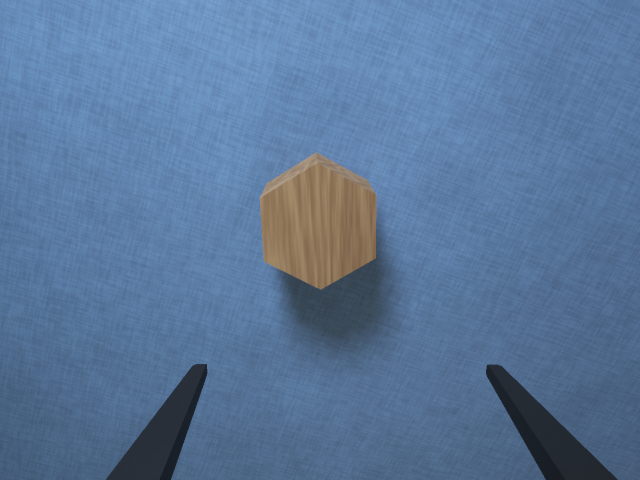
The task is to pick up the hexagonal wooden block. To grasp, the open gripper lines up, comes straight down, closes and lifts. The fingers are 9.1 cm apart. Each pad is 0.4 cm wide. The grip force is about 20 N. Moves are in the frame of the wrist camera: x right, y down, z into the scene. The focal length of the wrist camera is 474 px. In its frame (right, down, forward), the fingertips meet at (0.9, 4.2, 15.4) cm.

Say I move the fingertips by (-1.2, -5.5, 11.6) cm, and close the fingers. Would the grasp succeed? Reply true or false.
true

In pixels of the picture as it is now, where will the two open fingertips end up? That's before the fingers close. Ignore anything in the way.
(234, 215) and (394, 216)

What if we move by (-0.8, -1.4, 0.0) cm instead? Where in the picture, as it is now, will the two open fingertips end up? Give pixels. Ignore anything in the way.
(181, 325) and (460, 326)

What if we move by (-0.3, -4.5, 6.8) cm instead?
(235, 233) and (429, 234)

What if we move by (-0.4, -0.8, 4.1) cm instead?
(222, 321) and (442, 321)

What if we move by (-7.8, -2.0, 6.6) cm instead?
(72, 286) and (269, 287)
